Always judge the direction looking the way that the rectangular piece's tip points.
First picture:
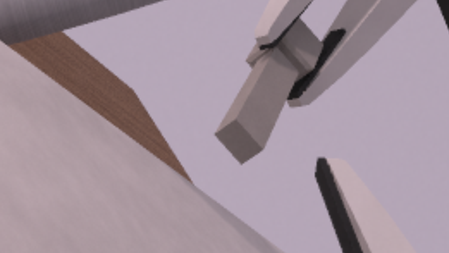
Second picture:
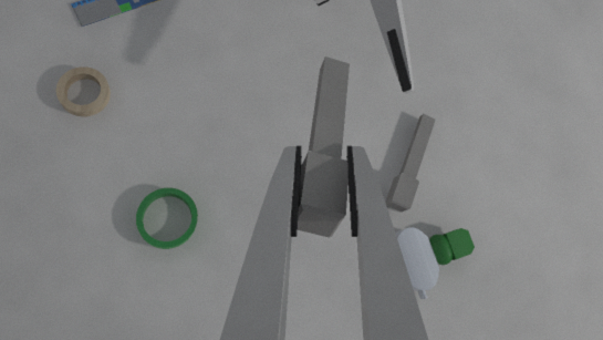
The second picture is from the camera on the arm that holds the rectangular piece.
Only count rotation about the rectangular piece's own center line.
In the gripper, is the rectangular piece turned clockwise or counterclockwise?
clockwise
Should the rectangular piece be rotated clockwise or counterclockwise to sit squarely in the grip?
counterclockwise
